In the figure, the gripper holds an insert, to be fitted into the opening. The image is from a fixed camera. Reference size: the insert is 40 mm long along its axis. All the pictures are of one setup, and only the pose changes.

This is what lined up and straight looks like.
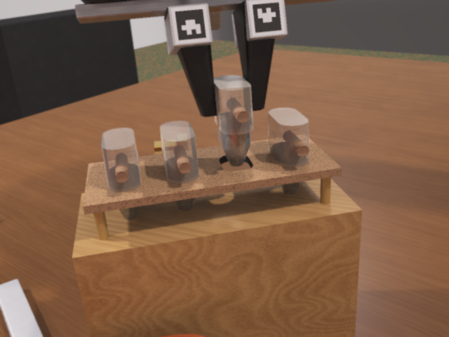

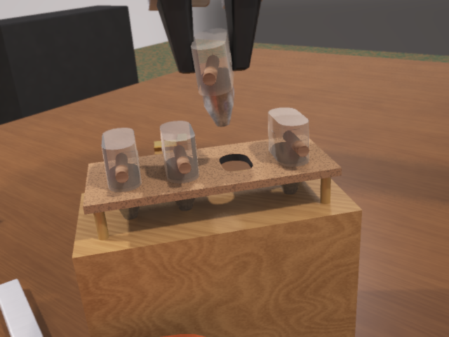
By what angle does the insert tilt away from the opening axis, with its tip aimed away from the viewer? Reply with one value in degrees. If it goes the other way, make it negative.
7
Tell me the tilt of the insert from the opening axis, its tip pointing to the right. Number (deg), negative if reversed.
5
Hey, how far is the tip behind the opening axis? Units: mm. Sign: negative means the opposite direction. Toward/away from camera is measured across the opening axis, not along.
-1.5
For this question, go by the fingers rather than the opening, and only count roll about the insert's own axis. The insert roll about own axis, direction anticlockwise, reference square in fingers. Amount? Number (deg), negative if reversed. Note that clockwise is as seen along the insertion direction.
-15
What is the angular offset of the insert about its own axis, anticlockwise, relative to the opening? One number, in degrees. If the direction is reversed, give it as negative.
-15
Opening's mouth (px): x=235, y=162
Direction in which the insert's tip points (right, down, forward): [0.15, 0.85, 0.51]

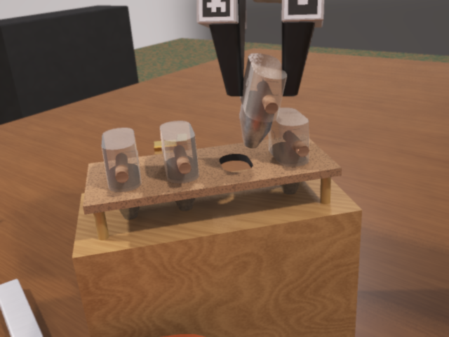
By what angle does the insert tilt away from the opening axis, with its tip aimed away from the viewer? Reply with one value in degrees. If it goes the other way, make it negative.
9
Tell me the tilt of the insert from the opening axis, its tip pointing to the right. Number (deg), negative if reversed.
-13
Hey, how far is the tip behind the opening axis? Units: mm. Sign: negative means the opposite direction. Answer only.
1.7
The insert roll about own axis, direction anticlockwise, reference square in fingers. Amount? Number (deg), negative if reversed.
16
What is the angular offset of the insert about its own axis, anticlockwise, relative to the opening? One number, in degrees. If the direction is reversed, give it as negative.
-5
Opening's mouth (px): x=235, y=162
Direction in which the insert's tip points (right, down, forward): [-0.16, 0.83, 0.54]

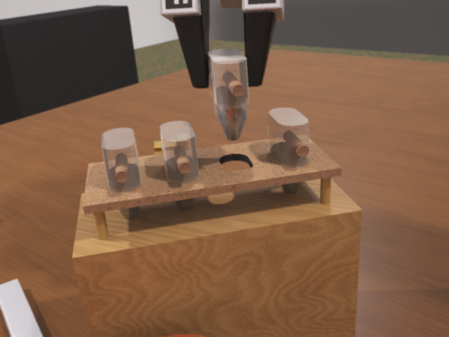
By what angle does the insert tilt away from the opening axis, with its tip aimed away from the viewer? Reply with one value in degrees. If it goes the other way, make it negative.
3
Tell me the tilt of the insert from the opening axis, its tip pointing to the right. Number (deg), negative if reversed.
0
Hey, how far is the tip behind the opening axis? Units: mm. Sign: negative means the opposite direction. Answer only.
4.9
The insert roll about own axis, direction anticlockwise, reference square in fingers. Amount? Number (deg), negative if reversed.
19
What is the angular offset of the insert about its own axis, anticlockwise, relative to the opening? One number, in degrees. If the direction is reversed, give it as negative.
0
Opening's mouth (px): x=235, y=162
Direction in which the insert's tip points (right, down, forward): [0.07, 0.89, 0.45]
